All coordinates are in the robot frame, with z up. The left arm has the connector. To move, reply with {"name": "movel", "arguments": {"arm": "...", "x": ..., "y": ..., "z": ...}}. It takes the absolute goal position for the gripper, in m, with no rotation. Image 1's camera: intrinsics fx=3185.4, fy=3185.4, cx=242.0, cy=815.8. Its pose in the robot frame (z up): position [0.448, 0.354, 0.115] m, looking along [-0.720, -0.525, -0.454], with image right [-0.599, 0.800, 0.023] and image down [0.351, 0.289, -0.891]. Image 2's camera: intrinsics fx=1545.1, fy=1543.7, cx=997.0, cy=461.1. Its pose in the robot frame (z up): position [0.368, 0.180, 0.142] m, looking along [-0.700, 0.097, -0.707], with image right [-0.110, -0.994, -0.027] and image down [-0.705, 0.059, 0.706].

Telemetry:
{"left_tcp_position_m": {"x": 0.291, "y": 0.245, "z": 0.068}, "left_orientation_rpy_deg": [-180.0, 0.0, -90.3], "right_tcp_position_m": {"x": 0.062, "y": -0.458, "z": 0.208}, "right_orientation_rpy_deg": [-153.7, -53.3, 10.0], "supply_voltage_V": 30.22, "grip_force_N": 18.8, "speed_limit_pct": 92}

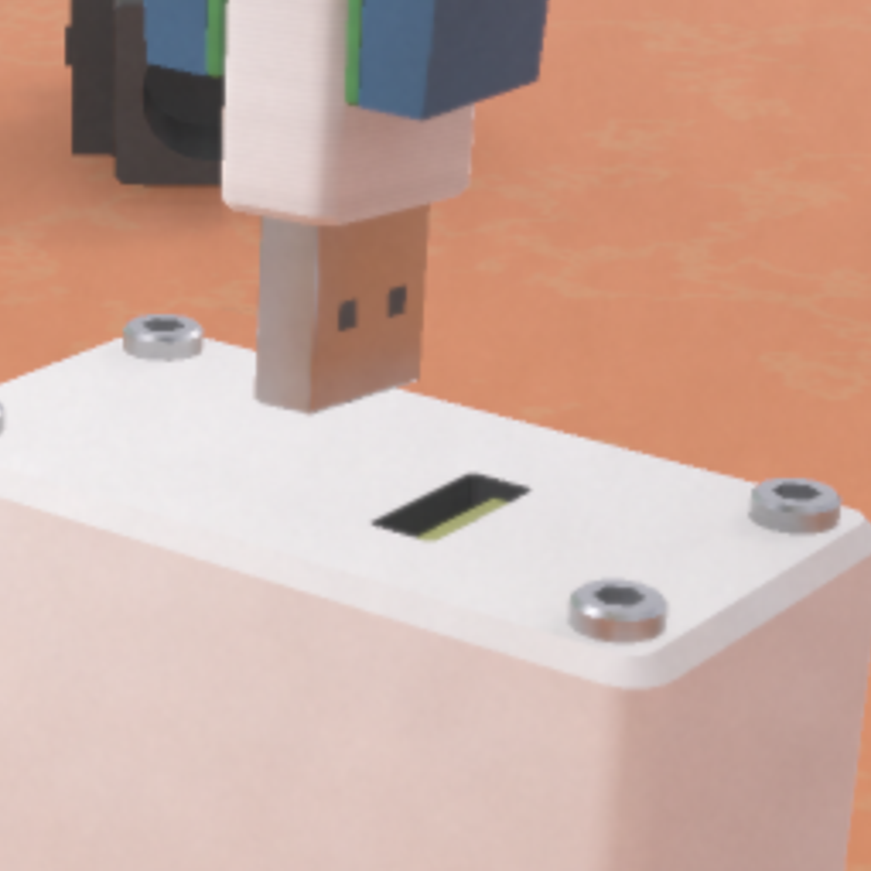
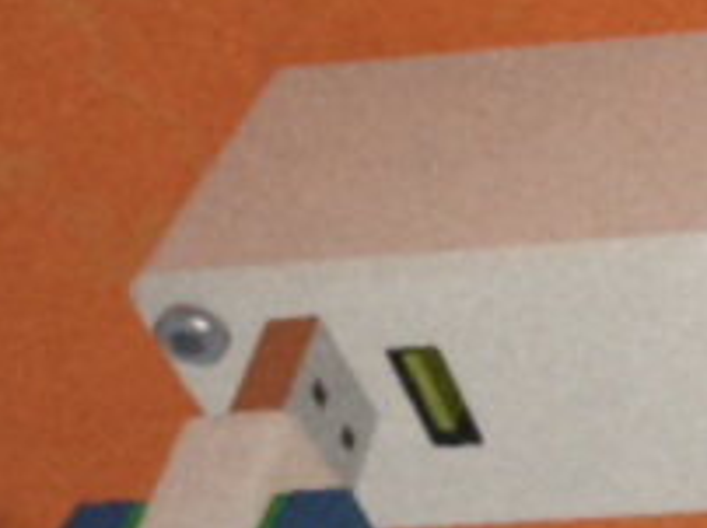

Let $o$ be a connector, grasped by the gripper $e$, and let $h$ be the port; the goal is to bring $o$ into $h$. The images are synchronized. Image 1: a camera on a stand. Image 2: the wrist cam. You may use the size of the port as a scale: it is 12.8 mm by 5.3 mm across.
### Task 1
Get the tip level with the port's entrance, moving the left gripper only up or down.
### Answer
{"name": "movel", "arguments": {"arm": "left", "x": 0.291, "y": 0.245, "z": 0.056}}
